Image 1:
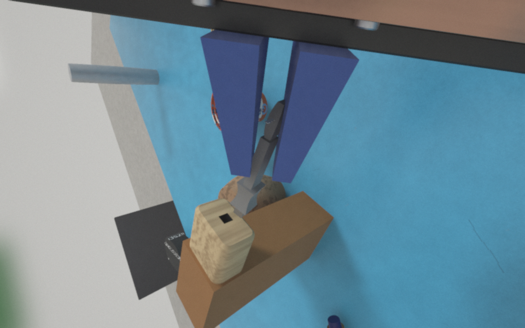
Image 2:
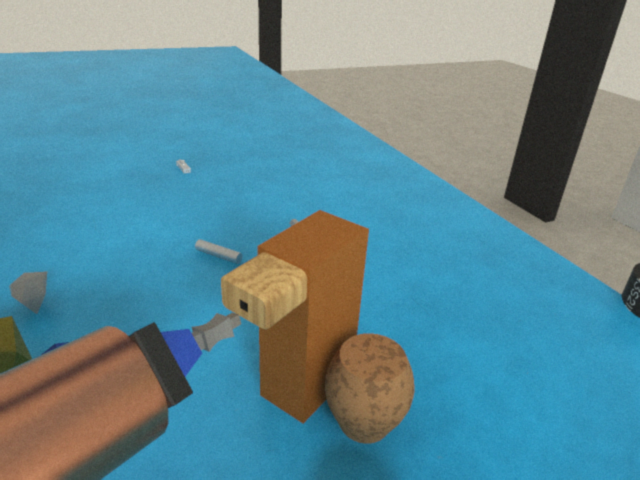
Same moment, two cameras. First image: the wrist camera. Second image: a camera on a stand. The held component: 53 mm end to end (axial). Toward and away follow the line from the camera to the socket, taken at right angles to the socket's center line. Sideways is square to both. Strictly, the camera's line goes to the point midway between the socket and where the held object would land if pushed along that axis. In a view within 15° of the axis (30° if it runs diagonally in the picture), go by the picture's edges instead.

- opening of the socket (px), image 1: (225, 218)
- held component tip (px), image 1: (240, 212)
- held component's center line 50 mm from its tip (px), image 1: (281, 109)
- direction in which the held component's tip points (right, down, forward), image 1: [-0.31, 0.75, 0.58]
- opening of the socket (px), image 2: (243, 305)
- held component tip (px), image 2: (236, 318)
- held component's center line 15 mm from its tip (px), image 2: (206, 335)
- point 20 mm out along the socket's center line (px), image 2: (205, 331)
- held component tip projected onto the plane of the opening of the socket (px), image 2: (241, 315)
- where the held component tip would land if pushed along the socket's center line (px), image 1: (238, 216)

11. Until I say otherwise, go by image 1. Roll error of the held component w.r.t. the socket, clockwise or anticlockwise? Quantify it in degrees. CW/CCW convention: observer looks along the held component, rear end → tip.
anticlockwise, 16.9 degrees

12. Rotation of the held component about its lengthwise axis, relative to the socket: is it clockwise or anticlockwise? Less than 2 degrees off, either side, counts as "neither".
anticlockwise

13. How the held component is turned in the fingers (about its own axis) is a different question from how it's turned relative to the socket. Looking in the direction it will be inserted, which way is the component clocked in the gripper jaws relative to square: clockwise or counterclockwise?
Clockwise

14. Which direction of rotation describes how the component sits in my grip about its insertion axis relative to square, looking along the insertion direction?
Clockwise

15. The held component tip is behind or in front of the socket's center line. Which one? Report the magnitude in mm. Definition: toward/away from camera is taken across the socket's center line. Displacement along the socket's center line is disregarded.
behind, 3 mm

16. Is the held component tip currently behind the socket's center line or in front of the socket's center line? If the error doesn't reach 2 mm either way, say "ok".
behind

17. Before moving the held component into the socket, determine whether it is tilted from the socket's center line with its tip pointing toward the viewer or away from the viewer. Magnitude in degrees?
away, 4.3 degrees

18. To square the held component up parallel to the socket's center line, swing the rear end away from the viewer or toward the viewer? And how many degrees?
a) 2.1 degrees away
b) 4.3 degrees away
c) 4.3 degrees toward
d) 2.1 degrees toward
b

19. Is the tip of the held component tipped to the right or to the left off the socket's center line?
left

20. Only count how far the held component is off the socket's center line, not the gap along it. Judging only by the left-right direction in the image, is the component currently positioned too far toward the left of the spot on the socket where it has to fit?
No

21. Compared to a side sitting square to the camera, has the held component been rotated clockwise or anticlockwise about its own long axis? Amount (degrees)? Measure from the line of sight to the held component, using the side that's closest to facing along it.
Unclear from this view: probably between 46.0 degrees clockwise and 15.0 degrees clockwise. A closer look or another angle would help.

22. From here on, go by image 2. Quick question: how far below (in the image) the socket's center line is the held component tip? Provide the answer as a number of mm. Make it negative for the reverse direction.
+2

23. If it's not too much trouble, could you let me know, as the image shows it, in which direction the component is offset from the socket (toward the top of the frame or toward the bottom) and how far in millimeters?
Toward the bottom of the frame, 2 mm
